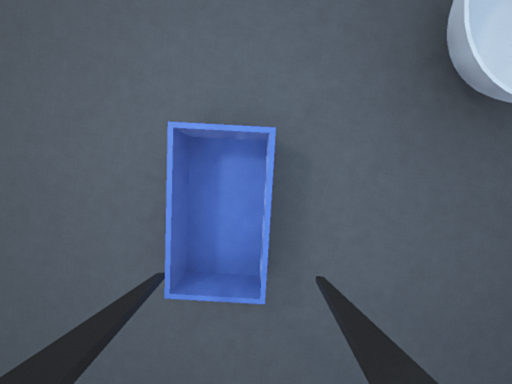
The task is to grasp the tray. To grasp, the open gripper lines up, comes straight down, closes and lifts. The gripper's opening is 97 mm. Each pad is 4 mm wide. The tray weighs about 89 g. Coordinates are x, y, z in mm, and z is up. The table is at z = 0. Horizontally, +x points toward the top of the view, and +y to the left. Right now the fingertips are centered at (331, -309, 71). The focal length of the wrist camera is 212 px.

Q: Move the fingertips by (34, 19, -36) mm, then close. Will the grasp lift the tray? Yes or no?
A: Yes
